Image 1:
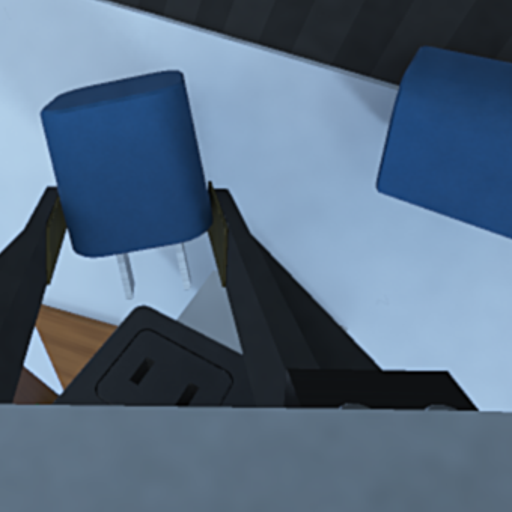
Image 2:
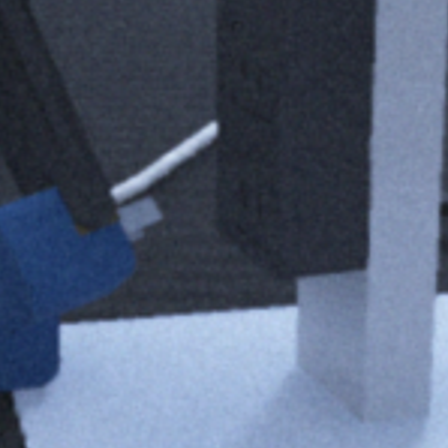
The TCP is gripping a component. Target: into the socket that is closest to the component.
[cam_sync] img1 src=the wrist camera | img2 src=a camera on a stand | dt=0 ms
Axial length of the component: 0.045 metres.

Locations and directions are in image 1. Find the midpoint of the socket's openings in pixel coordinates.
(163,383)
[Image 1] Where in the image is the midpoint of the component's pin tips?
(159,287)
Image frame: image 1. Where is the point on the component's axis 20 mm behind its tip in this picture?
(140,202)
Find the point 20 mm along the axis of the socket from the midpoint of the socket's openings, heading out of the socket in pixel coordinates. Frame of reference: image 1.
(158,323)
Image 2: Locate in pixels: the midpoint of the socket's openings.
(251,199)
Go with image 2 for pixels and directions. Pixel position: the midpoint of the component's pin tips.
(147,216)
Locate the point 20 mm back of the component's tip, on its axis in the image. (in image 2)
(82,241)
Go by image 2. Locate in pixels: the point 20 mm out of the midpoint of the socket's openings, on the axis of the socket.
(180,207)
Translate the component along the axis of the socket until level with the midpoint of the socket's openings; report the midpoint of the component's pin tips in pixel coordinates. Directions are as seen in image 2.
(251,205)
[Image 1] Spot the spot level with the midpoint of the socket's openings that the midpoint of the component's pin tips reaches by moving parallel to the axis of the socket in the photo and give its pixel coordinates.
(167,378)
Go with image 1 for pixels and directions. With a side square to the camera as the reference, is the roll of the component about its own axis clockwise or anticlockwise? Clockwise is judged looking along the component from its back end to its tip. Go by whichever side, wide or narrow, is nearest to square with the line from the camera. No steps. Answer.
clockwise
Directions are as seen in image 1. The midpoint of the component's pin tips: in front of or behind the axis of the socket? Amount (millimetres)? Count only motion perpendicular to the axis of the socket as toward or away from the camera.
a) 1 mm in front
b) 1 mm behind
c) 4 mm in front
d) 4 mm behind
b
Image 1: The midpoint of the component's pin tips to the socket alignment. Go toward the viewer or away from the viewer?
toward
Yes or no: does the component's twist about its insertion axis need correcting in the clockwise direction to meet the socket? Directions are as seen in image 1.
Yes
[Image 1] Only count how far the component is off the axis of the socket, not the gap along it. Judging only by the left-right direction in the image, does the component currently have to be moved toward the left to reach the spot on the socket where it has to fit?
Yes
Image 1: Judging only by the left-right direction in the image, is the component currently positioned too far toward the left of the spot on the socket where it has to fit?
No
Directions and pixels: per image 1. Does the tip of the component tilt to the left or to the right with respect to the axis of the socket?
right
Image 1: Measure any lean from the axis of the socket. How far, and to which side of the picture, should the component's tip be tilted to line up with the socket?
7° to the left
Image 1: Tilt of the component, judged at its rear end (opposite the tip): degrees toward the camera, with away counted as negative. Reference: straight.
-17°
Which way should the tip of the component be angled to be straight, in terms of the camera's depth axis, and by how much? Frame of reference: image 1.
Away from the camera, 17°
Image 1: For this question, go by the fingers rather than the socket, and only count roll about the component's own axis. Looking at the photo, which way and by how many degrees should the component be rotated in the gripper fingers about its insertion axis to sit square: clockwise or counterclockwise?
counterclockwise, 3°
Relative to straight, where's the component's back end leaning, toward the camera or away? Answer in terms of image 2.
It's leaning toward the camera.
